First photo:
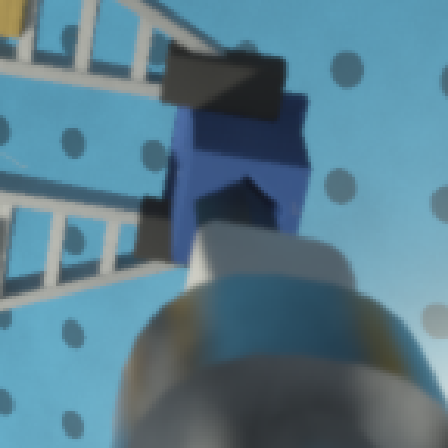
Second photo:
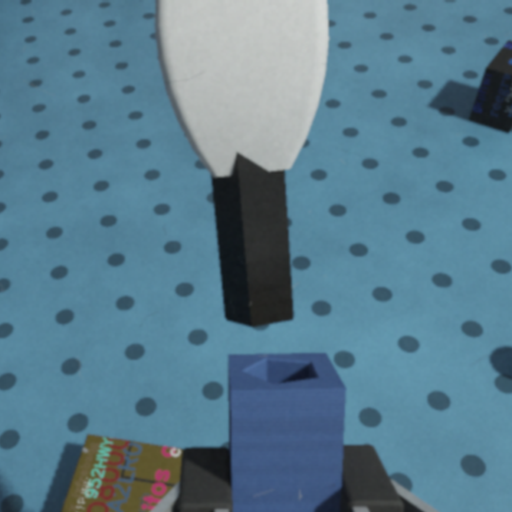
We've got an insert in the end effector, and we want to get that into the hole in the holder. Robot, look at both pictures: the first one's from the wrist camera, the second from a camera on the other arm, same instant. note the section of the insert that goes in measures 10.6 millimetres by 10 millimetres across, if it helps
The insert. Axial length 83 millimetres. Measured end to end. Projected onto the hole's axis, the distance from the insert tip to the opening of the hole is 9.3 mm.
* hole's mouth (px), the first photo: (240, 216)
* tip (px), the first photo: (231, 219)
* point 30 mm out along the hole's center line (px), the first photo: (252, 322)
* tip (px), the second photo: (261, 317)
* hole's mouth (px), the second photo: (282, 369)
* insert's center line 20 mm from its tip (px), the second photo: (251, 180)
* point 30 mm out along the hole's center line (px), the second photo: (285, 172)
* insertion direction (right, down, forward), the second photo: [0.03, 0.95, 0.31]
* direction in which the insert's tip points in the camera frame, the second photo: [0.11, 0.95, 0.29]
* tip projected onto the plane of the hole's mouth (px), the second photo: (261, 375)
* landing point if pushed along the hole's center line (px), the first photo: (229, 191)
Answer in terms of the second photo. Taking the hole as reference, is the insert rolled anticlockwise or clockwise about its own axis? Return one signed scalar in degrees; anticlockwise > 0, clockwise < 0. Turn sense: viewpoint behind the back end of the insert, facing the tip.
-2
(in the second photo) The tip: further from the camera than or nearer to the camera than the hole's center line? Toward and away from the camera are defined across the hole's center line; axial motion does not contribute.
nearer
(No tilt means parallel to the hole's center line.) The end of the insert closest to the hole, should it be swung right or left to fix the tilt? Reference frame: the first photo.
It should be swung right.
